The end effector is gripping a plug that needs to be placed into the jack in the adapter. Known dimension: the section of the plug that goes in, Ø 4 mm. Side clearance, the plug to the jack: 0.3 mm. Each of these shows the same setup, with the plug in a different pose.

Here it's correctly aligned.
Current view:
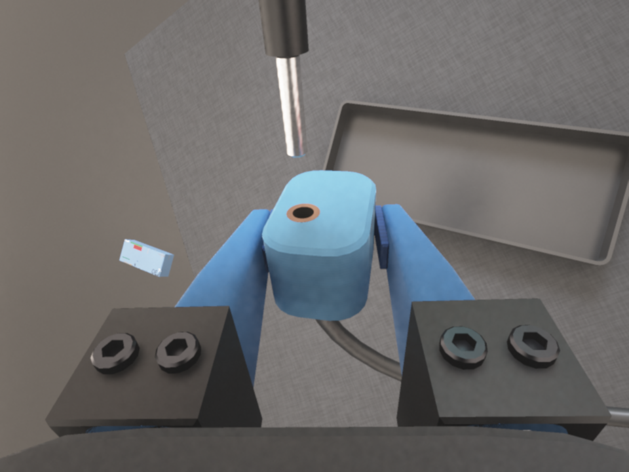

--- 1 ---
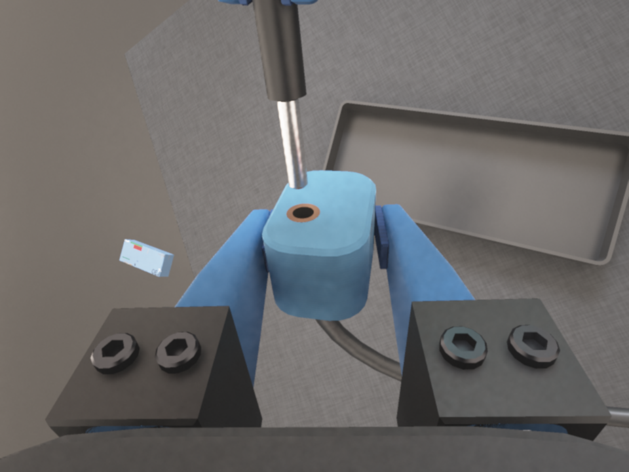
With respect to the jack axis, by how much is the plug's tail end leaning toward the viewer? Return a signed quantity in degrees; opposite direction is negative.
-4
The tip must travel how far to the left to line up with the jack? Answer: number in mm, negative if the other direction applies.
-0.4
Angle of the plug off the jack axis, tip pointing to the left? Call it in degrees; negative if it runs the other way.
-1
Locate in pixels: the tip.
(298,186)
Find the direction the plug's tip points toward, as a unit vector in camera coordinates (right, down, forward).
[0.09, 0.83, 0.55]

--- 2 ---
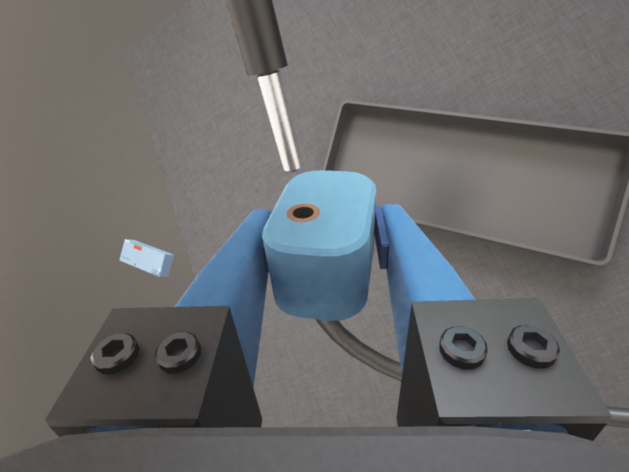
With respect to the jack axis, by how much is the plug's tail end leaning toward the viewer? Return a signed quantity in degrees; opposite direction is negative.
-7
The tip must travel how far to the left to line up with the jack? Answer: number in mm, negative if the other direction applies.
-0.9
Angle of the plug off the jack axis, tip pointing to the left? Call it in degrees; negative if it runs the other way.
-8
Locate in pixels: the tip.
(294,169)
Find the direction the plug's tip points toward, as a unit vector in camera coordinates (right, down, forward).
[0.22, 0.84, 0.49]

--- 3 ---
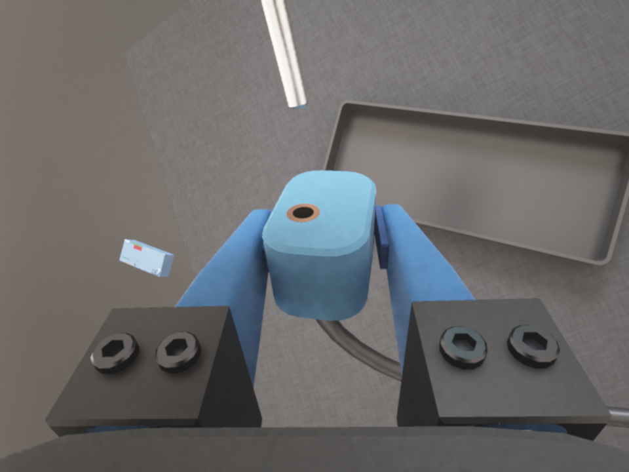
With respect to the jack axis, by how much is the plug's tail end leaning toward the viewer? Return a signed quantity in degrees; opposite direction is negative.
-7
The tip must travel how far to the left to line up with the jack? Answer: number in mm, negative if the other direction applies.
1.3
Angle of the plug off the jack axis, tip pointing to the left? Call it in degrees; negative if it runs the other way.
-9
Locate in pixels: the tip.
(299,106)
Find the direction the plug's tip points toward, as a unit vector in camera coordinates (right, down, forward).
[0.22, 0.84, 0.50]
